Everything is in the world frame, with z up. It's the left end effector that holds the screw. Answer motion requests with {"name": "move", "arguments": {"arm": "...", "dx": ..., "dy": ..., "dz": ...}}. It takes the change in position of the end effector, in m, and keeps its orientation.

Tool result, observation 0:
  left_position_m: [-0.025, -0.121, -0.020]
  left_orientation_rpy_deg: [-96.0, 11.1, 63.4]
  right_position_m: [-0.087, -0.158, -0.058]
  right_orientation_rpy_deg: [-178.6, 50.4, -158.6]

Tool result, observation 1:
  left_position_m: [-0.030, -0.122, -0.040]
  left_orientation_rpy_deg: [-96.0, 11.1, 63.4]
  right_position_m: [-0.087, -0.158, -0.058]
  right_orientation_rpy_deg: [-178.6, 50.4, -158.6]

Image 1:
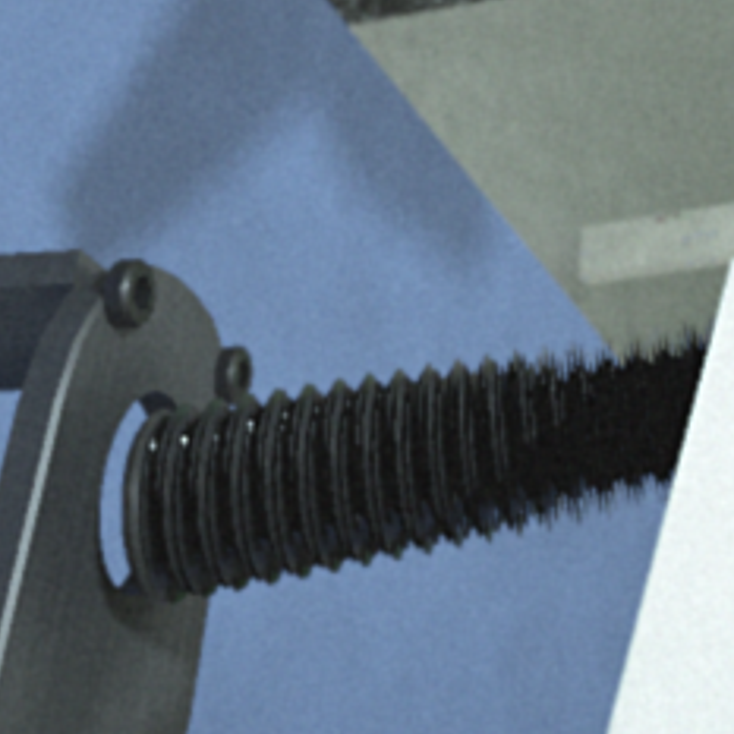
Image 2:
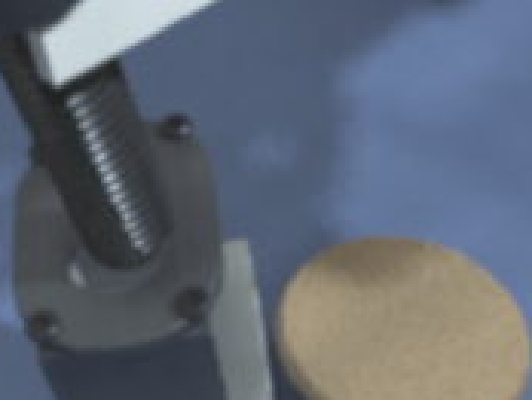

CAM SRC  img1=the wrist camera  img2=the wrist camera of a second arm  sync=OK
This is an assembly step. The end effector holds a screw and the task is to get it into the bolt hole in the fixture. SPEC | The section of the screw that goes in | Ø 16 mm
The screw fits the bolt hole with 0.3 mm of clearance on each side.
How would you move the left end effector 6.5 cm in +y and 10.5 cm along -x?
{"name": "move", "arguments": {"arm": "left", "dx": -0.105, "dy": 0.065, "dz": 0.000}}
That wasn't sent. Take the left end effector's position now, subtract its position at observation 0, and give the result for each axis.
[-0.005, -0.001, -0.020]
